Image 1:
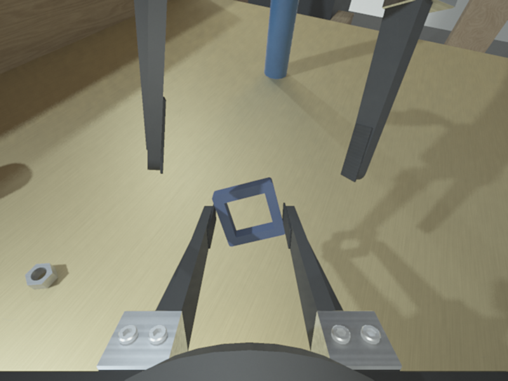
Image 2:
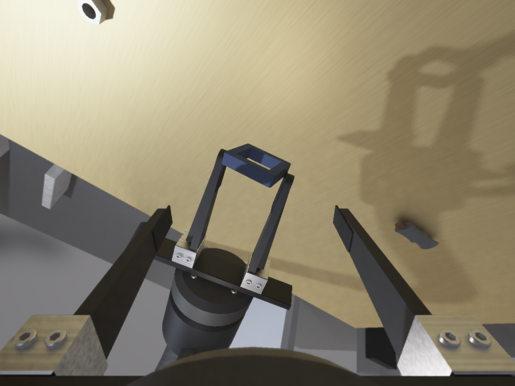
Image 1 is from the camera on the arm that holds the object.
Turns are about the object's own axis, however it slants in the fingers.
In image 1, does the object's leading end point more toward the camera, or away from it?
away
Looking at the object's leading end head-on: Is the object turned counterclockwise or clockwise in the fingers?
clockwise
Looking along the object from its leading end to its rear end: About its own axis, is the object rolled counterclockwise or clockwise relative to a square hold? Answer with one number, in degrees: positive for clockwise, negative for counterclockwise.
+15
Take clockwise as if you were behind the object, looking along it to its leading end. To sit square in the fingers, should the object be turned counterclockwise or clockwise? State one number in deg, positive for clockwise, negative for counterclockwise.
+15
